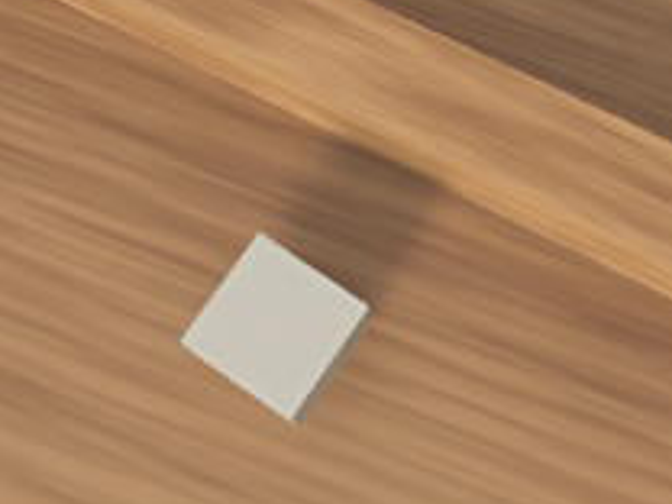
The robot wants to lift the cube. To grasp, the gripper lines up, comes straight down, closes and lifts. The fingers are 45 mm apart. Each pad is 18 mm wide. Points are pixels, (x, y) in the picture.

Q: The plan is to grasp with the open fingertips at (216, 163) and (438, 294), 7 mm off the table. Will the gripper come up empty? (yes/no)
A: yes
